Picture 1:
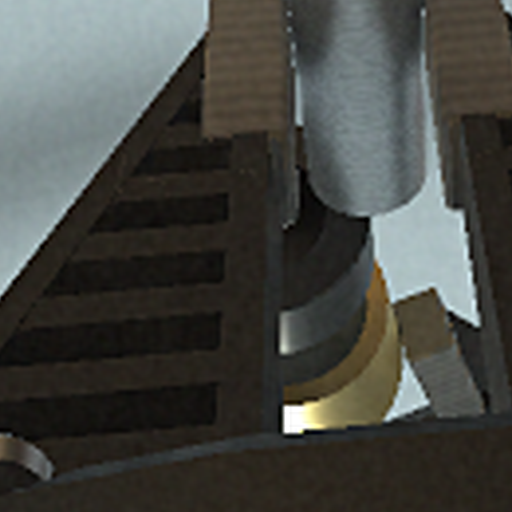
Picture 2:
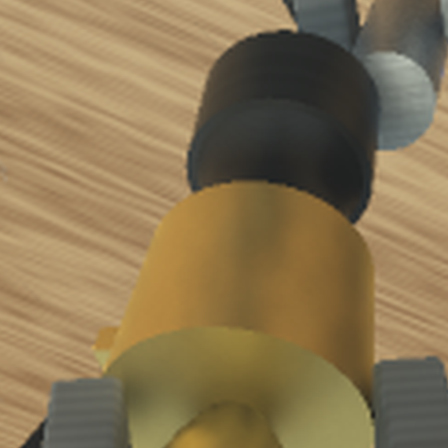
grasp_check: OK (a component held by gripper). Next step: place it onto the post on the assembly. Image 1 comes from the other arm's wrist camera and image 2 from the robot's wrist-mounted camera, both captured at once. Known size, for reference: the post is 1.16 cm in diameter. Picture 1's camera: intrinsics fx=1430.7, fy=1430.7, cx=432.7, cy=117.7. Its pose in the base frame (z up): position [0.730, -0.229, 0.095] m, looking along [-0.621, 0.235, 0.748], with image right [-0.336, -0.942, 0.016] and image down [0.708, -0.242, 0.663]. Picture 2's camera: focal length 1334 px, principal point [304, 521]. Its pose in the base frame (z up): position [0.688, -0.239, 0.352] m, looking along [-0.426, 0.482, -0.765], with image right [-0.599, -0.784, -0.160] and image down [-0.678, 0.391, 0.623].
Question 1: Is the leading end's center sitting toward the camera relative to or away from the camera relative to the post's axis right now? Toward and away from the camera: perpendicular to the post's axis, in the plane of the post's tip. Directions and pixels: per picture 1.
Toward
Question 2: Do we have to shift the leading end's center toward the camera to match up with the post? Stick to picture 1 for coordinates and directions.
No
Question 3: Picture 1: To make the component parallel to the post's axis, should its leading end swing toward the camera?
No
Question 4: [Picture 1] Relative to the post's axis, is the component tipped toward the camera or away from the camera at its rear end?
Away
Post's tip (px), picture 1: [368, 169]
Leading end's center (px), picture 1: [265, 213]
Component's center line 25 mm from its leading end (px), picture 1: [285, 300]
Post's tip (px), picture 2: [385, 102]
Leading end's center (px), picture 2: [292, 108]
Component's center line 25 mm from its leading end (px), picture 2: [265, 256]
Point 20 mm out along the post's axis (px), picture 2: [363, 173]
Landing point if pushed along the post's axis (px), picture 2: [296, 99]
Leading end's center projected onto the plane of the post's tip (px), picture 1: [262, 194]
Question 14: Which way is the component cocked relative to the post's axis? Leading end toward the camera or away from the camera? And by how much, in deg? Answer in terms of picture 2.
Toward, 14°
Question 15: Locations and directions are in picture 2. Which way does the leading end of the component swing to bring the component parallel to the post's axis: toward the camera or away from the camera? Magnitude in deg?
Away, 14°
